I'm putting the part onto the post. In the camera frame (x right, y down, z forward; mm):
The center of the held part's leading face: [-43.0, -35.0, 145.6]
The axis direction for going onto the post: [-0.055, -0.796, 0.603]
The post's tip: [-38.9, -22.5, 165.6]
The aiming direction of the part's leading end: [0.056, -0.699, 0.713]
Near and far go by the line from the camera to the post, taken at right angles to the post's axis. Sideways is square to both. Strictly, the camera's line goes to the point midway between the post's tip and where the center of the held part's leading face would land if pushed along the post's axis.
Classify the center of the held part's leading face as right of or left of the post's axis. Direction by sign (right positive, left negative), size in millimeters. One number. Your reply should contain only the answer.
-11.2
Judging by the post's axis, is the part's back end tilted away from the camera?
No
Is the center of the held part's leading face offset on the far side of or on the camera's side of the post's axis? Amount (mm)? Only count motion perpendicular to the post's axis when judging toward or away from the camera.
21.0 mm to the camera's side
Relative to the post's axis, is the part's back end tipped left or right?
Left
